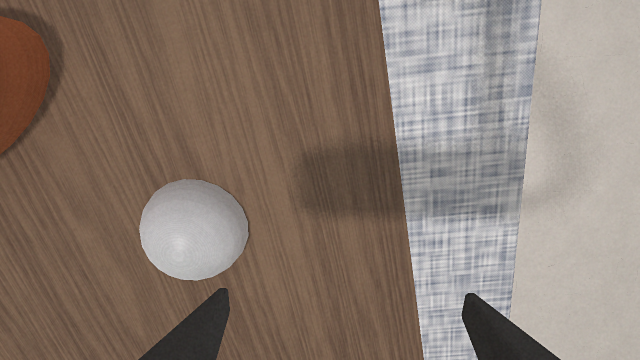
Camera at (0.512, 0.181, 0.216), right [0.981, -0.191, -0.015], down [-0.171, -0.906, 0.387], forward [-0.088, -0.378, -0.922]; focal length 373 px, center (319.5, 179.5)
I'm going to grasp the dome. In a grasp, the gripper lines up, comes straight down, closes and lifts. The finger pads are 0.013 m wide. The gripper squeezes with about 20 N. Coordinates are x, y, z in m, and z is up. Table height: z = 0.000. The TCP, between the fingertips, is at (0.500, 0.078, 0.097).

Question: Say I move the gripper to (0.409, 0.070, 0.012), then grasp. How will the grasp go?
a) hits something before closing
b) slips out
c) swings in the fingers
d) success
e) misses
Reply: d

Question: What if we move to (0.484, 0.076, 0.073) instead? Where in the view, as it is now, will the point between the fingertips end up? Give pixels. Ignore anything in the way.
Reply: (309, 275)

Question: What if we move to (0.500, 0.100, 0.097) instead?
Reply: (336, 256)
